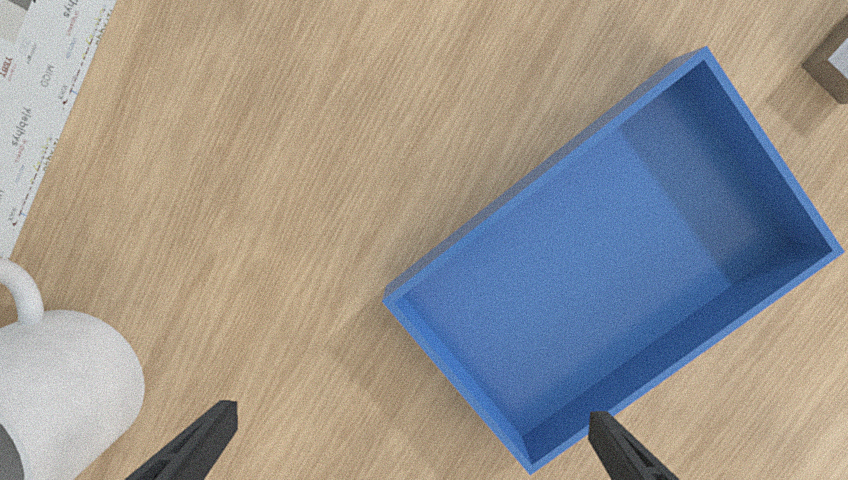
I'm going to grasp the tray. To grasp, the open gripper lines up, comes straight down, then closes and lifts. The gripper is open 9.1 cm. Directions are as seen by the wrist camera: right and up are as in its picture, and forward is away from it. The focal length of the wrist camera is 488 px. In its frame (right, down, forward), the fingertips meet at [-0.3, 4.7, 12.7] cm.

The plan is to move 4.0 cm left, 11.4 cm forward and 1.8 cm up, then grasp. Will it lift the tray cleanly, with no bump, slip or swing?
Yes.

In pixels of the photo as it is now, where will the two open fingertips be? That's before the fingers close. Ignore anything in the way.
[246, 295] and [430, 301]

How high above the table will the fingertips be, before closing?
1.4 cm

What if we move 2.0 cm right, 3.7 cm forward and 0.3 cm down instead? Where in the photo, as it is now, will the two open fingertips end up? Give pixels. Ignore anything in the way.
[341, 383] and [612, 390]

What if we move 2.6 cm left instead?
[137, 414] and [488, 424]

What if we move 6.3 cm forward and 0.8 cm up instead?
[299, 335] and [534, 342]

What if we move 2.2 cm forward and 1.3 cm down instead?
[265, 432] and [564, 441]

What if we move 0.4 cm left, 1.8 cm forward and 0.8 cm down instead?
[249, 420] and [555, 428]

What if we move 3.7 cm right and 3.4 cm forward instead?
[391, 377] and [666, 385]

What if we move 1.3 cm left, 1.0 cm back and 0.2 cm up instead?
[169, 421] and [549, 432]

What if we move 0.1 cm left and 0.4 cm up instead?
[235, 398] and [586, 408]
